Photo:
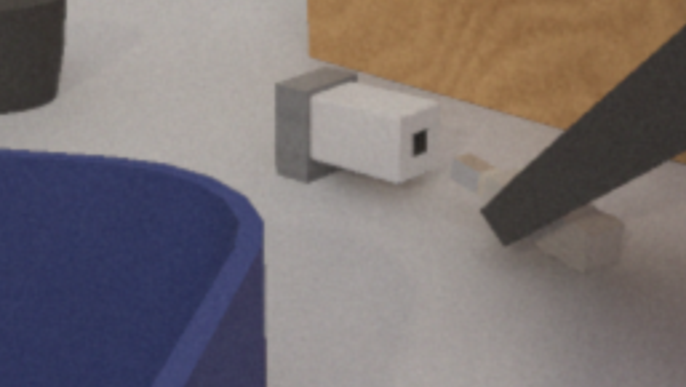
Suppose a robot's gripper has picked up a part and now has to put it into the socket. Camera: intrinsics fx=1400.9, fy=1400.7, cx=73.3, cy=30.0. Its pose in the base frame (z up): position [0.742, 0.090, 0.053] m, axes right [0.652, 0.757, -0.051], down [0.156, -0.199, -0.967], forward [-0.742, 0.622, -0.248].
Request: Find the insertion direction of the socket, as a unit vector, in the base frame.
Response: [-1.00, 0.00, 0.00]
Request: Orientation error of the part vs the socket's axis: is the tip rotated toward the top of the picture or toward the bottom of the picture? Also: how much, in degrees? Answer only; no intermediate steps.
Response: Up, 13°
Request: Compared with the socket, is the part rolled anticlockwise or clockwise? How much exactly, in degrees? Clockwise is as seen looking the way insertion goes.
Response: Can't tell exactly from this view: probably between 34° clockwise and 15° anticlockwise. I'd look again from closer, or from another side.
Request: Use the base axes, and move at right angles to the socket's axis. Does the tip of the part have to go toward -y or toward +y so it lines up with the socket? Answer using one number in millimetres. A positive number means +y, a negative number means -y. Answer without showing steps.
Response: 4
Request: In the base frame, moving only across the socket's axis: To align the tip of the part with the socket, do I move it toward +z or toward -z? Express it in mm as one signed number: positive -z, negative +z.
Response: 0
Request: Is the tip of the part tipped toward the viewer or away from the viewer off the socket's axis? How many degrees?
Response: Away, 4°
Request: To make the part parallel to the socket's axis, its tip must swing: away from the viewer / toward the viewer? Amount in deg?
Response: Toward, 4°
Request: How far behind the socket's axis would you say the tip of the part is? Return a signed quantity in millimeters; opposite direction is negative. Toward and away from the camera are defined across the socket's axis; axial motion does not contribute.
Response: -4
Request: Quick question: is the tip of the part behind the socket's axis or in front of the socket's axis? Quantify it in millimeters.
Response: In front, 4 mm
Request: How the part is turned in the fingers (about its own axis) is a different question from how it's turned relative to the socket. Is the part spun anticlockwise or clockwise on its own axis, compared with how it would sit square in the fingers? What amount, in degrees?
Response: Hard to tell from this view: somewhere between 5° clockwise and 44° anticlockwise. A closer look or another angle would help.
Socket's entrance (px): [419, 142]
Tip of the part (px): [458, 165]
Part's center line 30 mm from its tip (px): [603, 247]
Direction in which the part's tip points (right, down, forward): [-0.53, -0.35, 0.77]
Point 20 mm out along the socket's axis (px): [519, 168]
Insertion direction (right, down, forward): [-0.65, -0.16, 0.74]
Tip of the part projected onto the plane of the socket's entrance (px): [404, 150]
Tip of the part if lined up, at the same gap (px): [474, 156]
